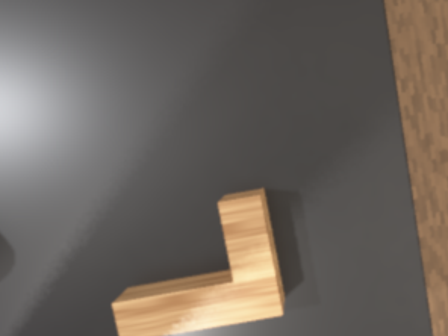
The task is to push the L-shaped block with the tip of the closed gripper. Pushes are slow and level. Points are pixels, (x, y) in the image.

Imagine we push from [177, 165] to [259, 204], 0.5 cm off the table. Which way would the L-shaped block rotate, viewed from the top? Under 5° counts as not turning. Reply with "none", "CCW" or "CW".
CW
